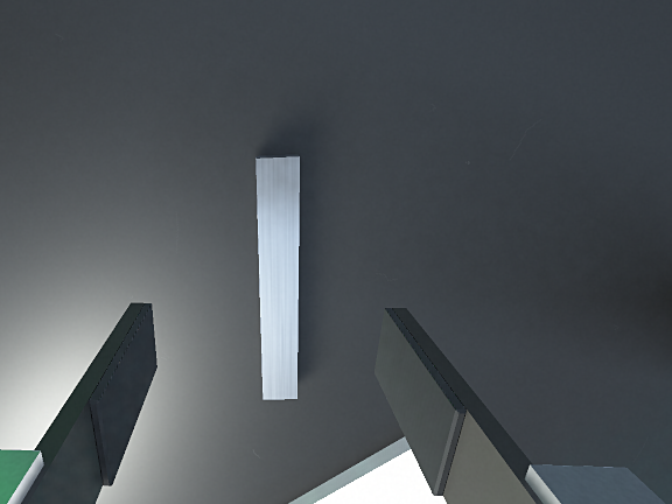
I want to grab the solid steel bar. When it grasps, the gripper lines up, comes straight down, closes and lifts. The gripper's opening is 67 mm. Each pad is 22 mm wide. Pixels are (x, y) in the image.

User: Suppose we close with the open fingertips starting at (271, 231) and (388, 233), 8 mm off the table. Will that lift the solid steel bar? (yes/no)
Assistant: no
